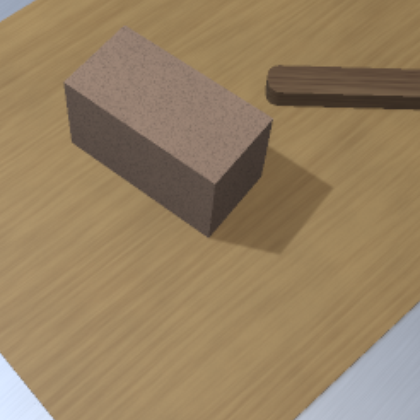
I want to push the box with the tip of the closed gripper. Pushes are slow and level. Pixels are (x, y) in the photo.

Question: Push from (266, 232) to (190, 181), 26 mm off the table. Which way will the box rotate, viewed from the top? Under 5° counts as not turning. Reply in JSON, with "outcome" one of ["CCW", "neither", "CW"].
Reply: {"outcome": "CW"}
